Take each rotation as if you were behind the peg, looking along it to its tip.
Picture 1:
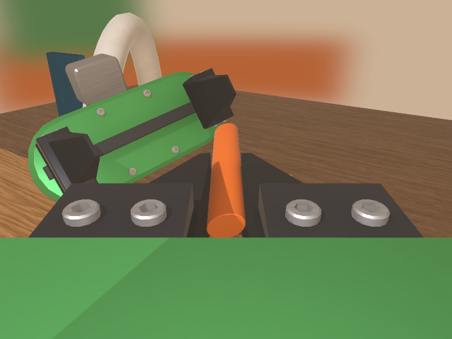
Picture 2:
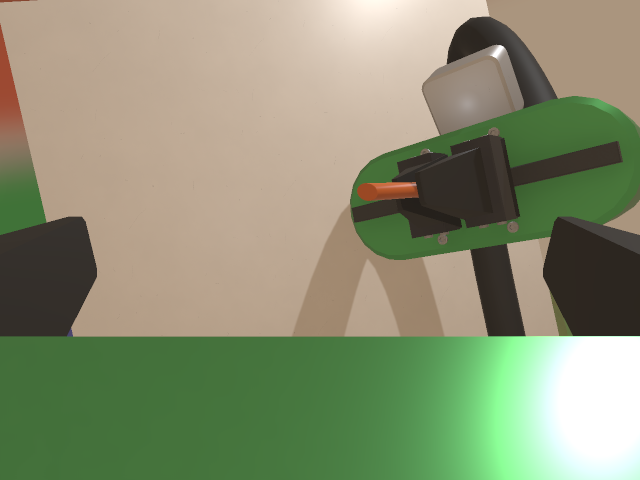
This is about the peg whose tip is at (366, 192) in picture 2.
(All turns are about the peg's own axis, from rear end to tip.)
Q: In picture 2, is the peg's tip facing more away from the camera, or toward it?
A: Toward

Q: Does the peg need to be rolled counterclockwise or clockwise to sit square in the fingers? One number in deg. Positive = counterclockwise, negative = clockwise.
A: -22
